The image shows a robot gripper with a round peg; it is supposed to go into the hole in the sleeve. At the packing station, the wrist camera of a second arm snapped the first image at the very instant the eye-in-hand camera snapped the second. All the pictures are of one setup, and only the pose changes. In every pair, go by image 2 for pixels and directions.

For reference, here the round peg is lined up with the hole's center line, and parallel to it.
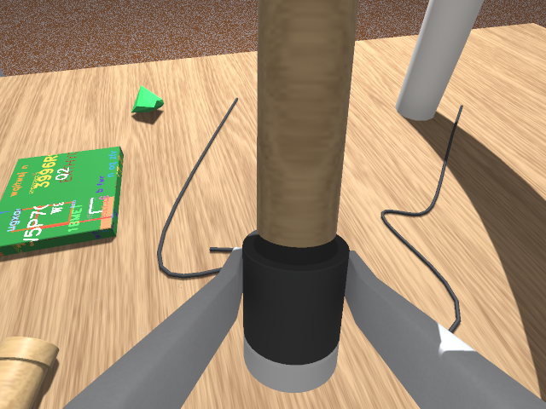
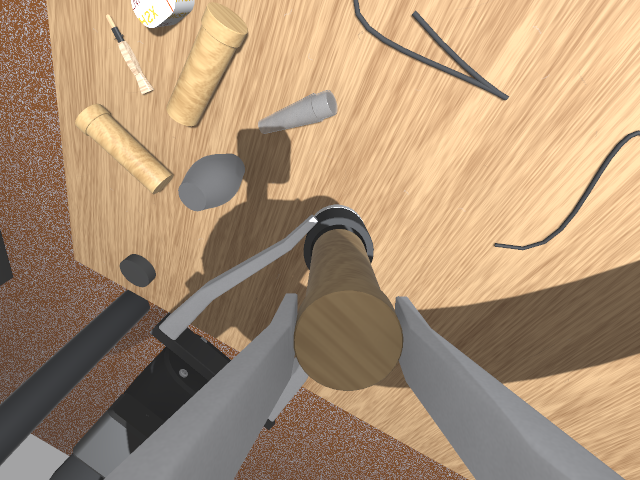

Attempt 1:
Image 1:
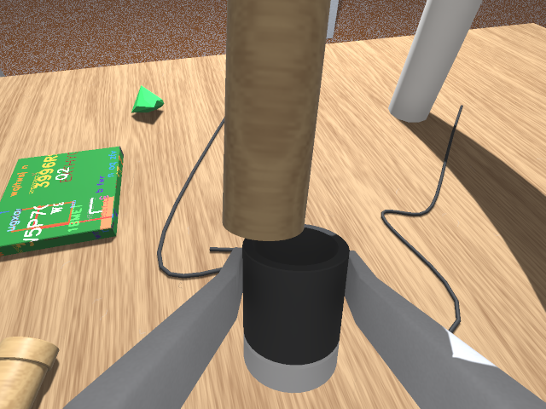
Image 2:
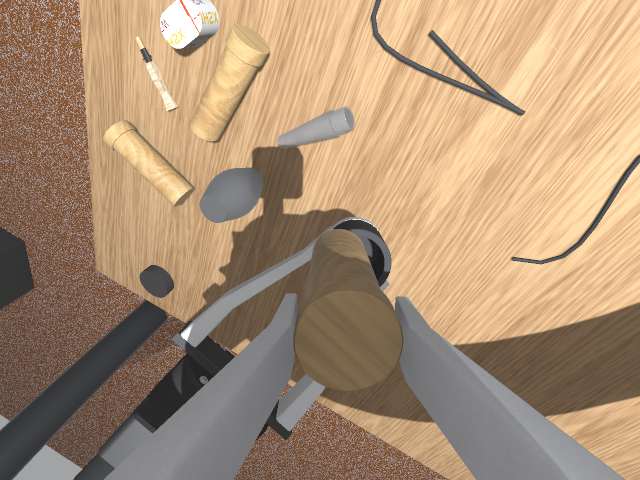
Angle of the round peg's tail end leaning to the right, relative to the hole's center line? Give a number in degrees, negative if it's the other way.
2
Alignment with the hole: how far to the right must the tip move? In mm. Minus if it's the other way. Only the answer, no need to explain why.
10
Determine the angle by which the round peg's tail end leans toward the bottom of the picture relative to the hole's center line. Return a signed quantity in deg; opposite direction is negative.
2
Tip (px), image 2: (338, 255)
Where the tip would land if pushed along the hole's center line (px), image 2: (338, 251)
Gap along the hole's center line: 9 mm

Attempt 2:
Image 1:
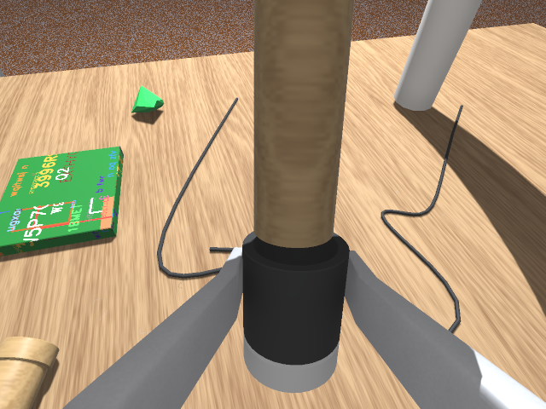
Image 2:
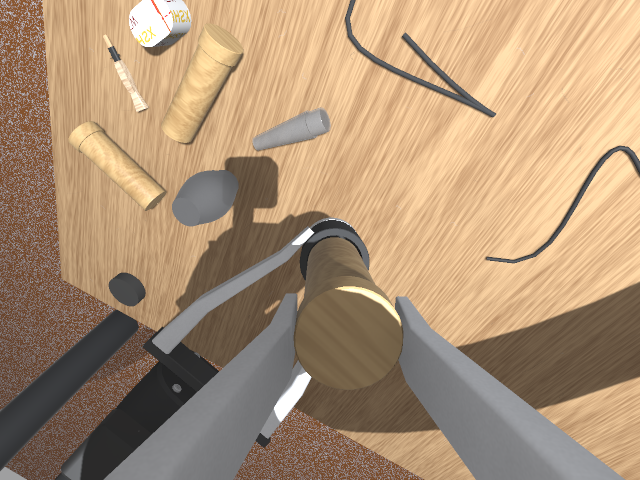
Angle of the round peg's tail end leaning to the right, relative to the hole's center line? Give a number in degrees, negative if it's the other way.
0
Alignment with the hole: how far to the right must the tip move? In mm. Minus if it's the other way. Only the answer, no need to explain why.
1
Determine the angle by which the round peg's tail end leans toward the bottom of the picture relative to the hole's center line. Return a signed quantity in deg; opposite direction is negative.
0
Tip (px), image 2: (334, 263)
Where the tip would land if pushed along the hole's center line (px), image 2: (333, 261)
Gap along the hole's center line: 5 mm
